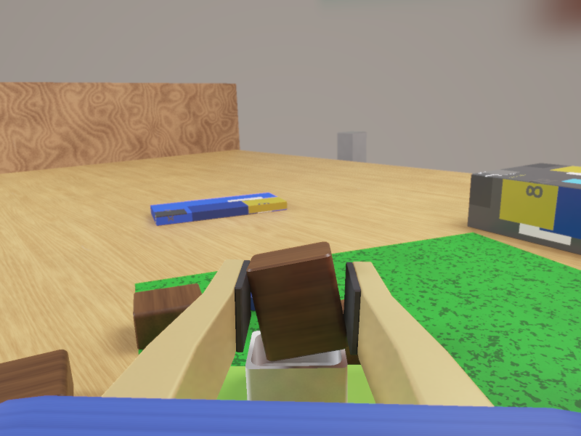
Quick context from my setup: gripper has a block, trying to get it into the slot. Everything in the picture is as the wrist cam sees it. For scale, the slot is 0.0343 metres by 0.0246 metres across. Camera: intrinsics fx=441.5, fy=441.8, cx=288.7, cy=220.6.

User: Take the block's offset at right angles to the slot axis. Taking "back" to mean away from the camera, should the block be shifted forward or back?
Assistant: back
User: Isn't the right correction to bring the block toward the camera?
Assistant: No
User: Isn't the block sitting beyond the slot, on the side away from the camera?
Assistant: No
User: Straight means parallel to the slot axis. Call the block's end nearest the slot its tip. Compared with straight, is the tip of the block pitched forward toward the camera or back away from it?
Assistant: The tip is pitched forward toward the camera.
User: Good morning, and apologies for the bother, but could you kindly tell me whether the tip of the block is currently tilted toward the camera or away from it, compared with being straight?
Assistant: Toward
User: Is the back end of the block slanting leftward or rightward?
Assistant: It slants leftward.
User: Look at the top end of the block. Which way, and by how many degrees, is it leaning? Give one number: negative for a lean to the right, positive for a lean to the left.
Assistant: +10°
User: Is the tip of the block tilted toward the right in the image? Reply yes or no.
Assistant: yes
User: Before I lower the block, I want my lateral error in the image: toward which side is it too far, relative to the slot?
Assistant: The right.
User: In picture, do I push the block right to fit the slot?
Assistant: No
